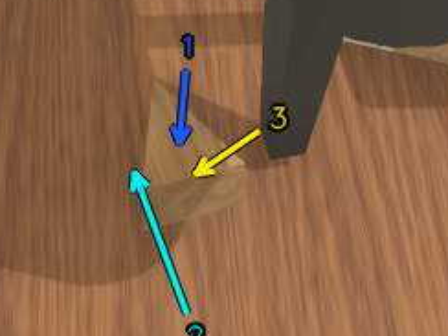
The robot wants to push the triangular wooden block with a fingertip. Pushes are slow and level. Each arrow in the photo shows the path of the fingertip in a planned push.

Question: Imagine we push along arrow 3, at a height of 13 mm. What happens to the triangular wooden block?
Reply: It slides, and turns clockwise by about 30° (seen from above).
